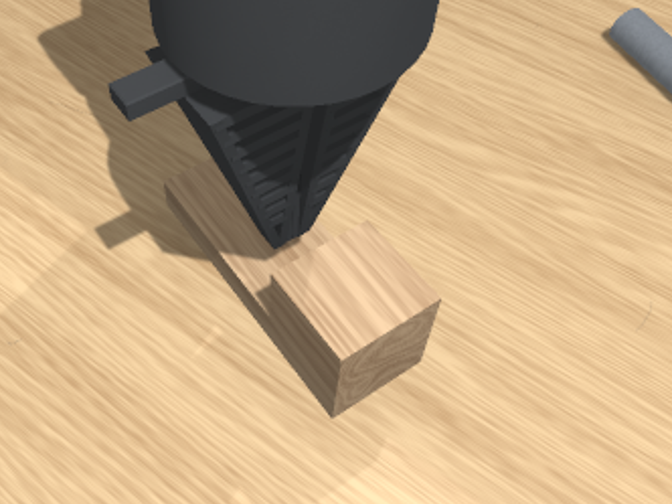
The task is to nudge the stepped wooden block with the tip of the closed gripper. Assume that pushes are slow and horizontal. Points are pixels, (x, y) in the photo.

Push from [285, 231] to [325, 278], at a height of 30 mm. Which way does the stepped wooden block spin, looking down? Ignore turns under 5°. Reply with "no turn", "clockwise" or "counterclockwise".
no turn
